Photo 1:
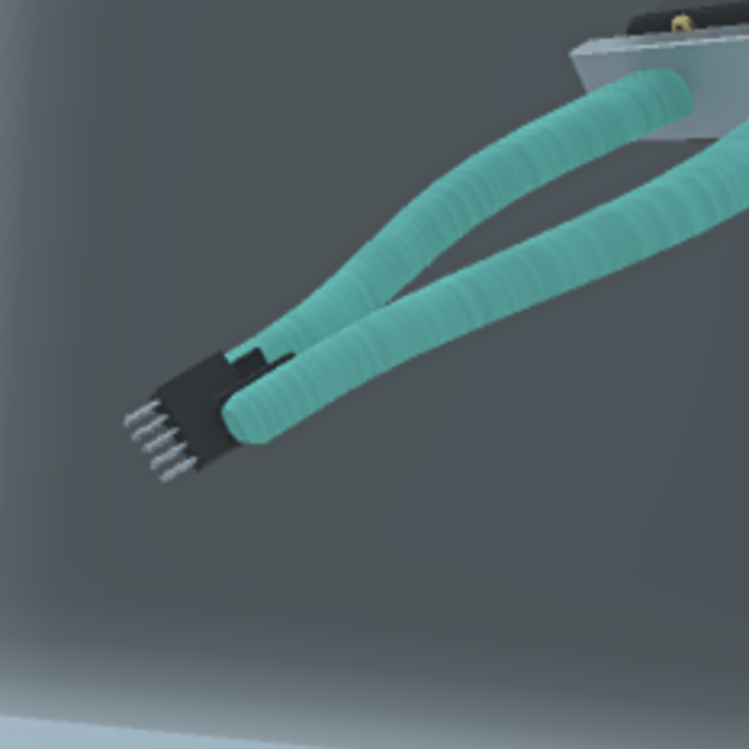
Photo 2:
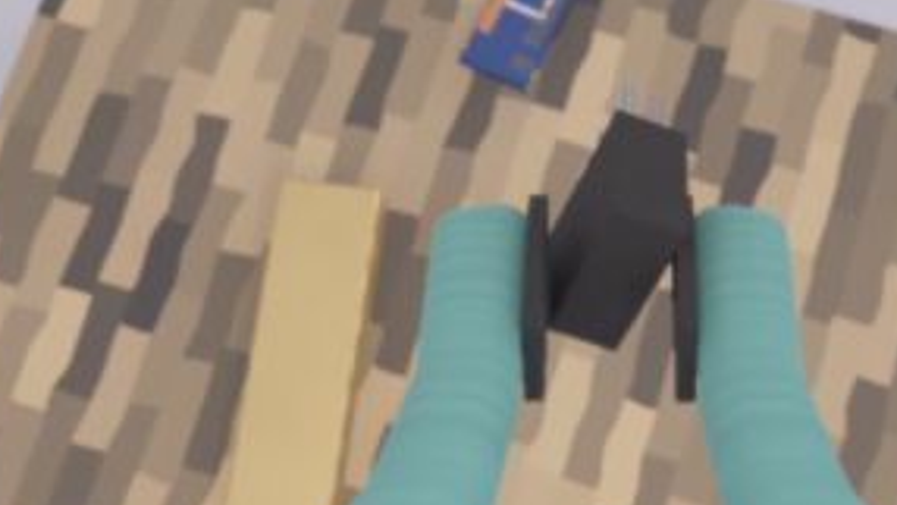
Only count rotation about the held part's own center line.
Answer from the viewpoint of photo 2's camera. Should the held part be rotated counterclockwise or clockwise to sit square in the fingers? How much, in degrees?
24 degrees counterclockwise

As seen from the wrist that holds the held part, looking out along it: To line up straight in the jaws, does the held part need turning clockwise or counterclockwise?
Counterclockwise

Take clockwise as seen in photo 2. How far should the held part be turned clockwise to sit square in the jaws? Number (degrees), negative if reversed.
-24

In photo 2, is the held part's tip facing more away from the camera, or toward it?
Away

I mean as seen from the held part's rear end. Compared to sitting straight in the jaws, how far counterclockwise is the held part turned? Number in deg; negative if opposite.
-24
